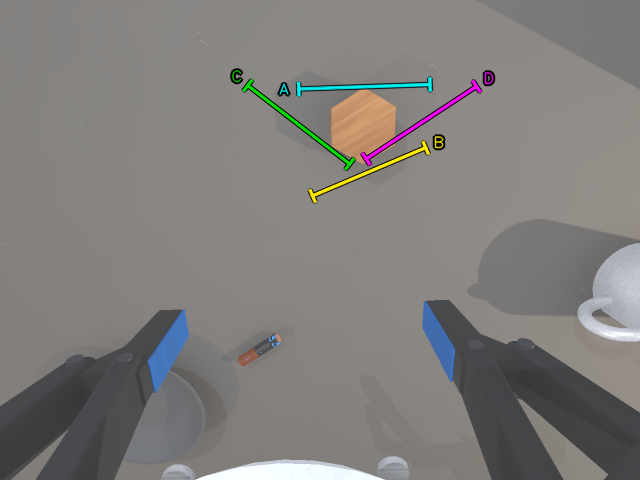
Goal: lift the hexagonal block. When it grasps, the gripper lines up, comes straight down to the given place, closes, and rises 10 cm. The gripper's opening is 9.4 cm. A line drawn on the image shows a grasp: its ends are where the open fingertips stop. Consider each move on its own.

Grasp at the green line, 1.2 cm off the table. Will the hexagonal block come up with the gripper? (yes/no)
no

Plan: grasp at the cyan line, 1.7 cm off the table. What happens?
It slips out as the fingers close.

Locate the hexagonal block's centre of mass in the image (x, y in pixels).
[361, 126]
